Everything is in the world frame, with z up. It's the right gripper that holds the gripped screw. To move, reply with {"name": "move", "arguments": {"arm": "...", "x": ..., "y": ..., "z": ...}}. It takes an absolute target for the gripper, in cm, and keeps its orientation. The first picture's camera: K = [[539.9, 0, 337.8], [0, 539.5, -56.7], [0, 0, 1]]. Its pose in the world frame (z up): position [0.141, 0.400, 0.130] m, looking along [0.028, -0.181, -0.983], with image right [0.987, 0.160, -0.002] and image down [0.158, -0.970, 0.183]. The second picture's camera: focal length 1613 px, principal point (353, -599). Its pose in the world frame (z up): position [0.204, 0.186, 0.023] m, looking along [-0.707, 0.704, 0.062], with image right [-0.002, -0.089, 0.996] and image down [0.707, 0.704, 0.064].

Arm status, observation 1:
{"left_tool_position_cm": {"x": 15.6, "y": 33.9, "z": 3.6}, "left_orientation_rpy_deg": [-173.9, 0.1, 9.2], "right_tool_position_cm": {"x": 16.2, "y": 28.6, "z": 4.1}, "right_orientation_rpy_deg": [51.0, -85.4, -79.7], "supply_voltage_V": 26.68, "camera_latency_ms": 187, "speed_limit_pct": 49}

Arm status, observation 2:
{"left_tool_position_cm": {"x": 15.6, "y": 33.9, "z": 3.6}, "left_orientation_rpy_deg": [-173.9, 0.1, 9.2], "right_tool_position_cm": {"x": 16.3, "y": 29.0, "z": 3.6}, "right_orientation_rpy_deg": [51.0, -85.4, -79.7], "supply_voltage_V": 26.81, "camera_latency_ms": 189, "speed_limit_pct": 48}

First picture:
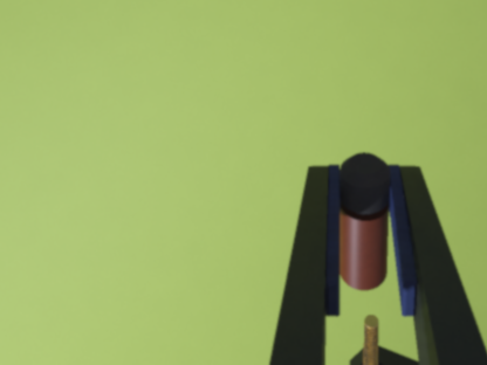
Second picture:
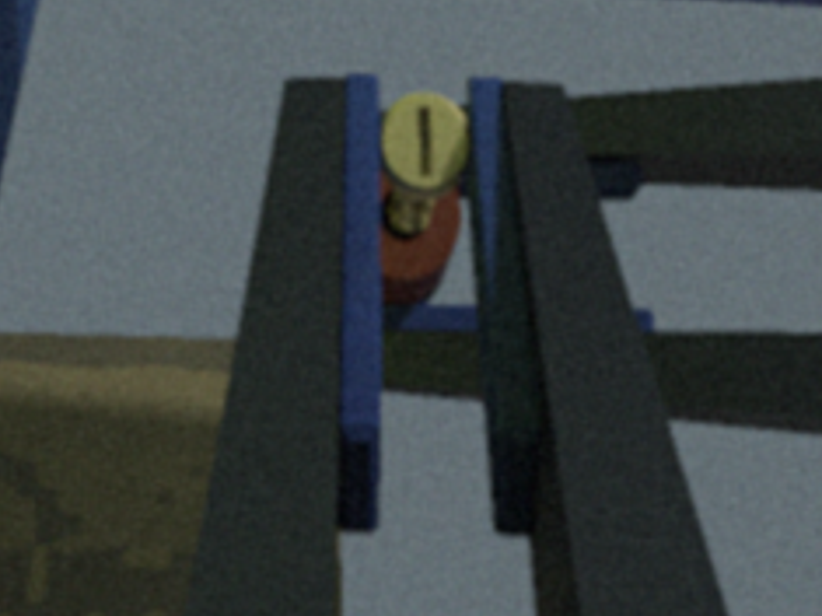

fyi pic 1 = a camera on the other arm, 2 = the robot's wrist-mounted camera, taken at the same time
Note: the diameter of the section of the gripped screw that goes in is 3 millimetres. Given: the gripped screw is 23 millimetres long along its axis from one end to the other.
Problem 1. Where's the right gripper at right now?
{"x": 16.3, "y": 29.0, "z": 3.6}
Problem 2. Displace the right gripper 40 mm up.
{"name": "move", "arguments": {"arm": "right", "x": 16.3, "y": 29.0, "z": 7.6}}
